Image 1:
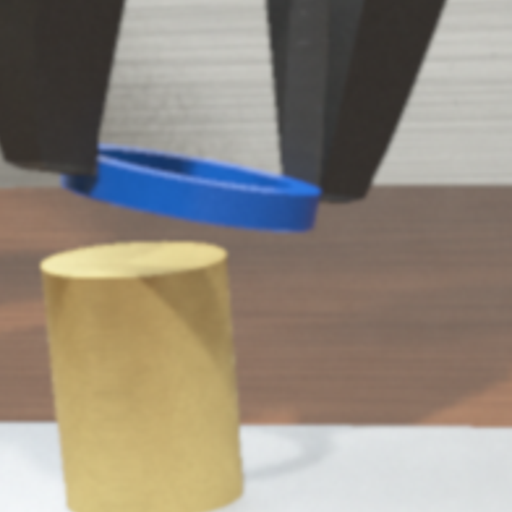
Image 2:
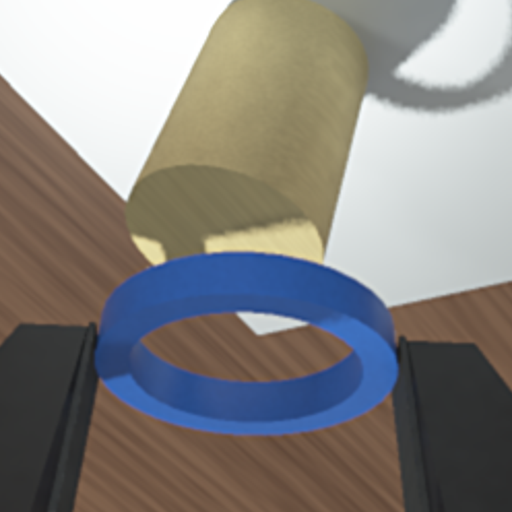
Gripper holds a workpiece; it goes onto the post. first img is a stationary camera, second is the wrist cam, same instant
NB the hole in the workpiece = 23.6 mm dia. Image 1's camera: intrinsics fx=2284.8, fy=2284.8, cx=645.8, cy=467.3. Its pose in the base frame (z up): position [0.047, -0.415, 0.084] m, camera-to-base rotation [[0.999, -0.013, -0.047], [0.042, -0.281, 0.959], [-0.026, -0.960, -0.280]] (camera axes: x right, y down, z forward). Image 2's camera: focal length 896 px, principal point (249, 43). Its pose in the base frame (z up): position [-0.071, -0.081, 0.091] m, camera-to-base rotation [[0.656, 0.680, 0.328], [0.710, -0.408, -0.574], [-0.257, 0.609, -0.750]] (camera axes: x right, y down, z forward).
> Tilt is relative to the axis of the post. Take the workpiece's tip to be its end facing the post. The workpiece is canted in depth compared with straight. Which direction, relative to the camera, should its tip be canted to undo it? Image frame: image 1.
Away from the camera
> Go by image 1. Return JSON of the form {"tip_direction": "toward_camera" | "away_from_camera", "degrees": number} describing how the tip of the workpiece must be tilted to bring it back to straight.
{"tip_direction": "away_from_camera", "degrees": 3}
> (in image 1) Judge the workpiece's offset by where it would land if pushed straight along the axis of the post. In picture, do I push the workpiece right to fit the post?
No
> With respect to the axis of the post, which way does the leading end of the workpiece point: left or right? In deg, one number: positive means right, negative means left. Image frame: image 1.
-14
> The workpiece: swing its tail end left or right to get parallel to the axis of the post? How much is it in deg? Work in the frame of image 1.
14 deg left
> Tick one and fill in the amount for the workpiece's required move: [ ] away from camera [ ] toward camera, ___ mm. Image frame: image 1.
Away from camera, 2.5 mm
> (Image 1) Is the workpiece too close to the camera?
Yes.
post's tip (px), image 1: (134, 259)
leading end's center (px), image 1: (188, 206)
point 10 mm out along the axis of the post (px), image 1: (126, 176)
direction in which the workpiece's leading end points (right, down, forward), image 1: [-0.19, 0.96, 0.18]
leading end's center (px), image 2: (247, 330)
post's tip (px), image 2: (222, 238)
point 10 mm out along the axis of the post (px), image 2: (193, 317)
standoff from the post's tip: 6.4 mm
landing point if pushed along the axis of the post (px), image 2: (262, 280)
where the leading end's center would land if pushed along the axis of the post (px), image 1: (192, 259)
